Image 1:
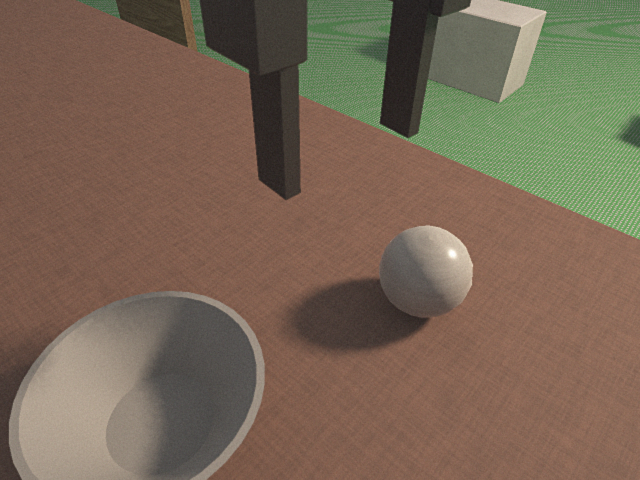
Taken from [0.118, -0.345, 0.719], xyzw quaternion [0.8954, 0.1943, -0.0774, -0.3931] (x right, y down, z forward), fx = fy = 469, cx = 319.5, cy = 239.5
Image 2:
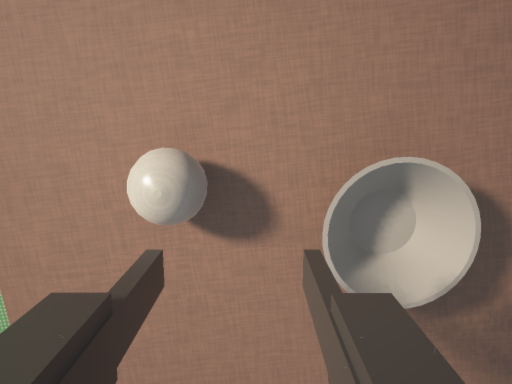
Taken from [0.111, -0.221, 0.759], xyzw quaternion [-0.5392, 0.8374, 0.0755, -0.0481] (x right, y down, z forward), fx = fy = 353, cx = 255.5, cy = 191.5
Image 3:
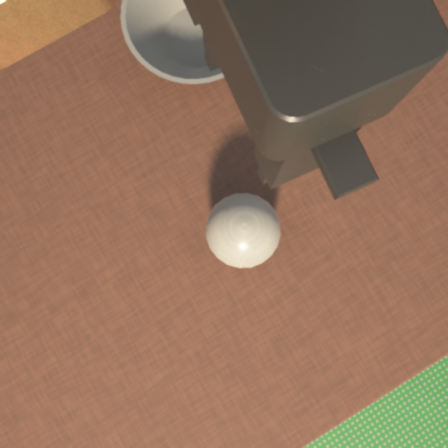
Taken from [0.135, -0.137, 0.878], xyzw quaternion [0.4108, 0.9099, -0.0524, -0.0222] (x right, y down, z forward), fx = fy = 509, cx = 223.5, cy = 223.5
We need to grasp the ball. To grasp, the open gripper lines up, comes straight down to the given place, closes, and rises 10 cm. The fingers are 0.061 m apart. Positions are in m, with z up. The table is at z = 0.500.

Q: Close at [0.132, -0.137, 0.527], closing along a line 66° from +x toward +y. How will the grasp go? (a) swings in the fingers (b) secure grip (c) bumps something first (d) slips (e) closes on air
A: c

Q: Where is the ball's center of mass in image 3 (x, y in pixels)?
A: [243, 230]
